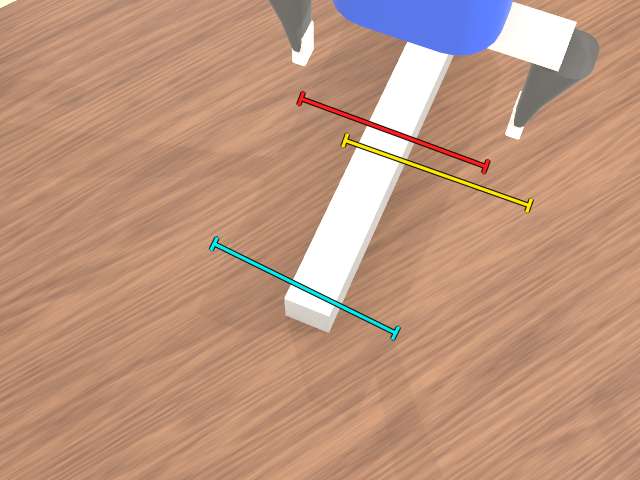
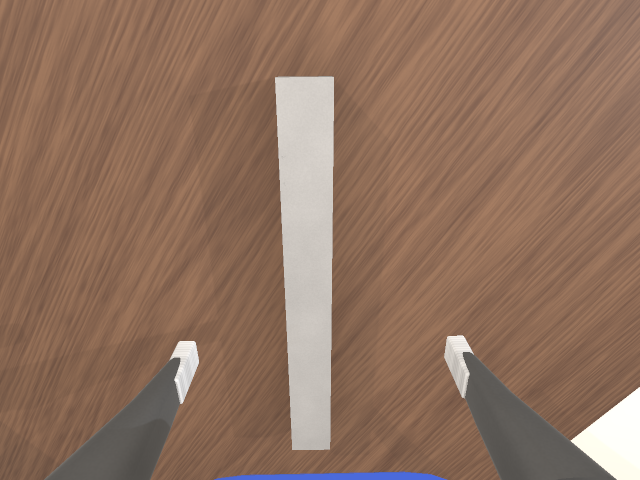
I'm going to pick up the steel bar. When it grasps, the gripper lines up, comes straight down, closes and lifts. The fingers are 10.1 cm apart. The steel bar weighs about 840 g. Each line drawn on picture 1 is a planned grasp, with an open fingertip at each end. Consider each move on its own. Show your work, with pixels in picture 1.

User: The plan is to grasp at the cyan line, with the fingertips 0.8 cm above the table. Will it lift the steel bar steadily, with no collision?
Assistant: Open fingertips: (214, 243) and (395, 333)
Way in: clear.
The fingers overlap it by 1.4 cm from their tips.
Width at the pads: 2.3 cm
Once gripped, the pads press on it head-on.
Weight: about 840 g
Center of mass: (386, 144), 9.1 cm horizontally from the middle of where it's gripped
That's more twist than the pads can resist.
Answer: No

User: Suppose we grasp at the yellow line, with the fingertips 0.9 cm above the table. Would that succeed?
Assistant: Open fingertips: (345, 140) and (529, 205)
Way in: clear.
The fingers overlap it by 1.3 cm from their tips.
Width at the pads: 2.3 cm
Once gripped, the pads press on it about 5° from head-on.
Weight: about 840 g
Center of mass: (386, 144), 0.5 cm horizontally from the middle of where it's gripped
The pads can hold that.
Answer: Yes
